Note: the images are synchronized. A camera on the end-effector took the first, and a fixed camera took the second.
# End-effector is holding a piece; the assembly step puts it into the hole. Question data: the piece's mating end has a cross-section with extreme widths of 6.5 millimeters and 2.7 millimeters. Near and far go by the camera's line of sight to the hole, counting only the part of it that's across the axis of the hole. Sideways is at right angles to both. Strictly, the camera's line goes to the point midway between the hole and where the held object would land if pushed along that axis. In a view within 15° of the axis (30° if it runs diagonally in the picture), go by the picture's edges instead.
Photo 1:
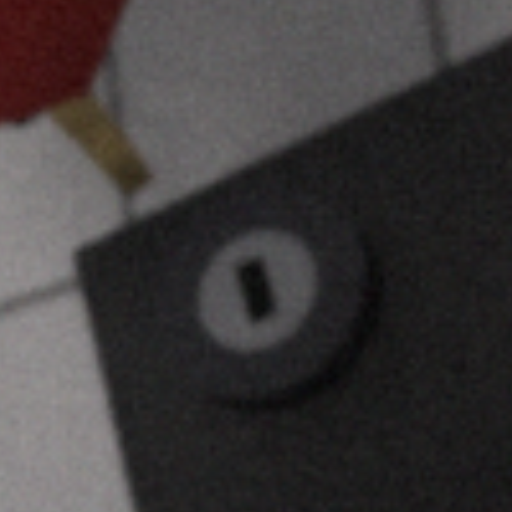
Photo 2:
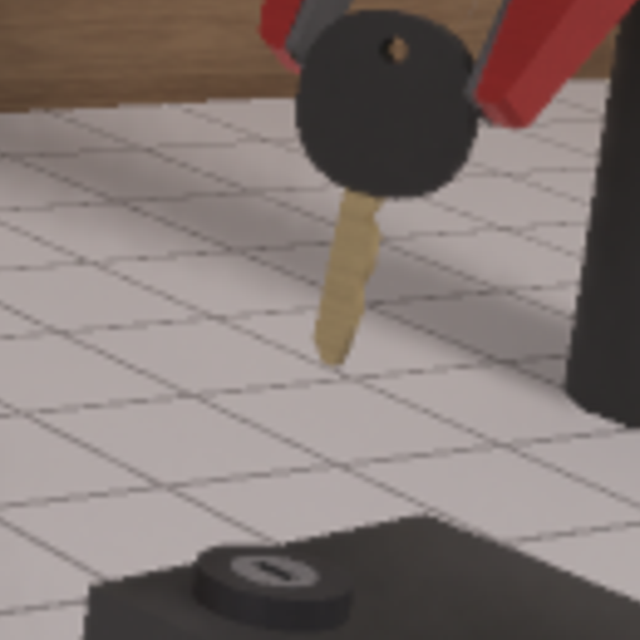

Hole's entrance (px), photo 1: [256, 290]
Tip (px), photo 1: [137, 180]
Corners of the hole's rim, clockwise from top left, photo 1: [233, 267], [262, 254], [279, 314], [250, 326]
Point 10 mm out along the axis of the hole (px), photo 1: [212, 255]
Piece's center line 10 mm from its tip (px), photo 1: [91, 128]
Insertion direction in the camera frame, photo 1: [0.58, 0.27, 0.77]
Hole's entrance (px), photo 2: [274, 571]
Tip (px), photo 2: [332, 364]
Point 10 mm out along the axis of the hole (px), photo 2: [283, 506]
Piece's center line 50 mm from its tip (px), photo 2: [403, 25]
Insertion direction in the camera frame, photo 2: [-0.08, 0.98, 0.19]
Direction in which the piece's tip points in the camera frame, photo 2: [-0.17, 0.98, 0.13]
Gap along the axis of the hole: 32.1 mm
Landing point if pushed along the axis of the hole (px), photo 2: [304, 575]
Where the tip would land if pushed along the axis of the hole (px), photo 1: [289, 305]
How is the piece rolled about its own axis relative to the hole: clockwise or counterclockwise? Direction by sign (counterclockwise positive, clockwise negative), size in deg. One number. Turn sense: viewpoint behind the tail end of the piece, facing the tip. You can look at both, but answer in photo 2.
+12
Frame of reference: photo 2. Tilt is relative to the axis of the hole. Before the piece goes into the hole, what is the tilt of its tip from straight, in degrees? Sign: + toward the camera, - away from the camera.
+5°
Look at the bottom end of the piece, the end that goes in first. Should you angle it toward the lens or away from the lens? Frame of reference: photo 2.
away
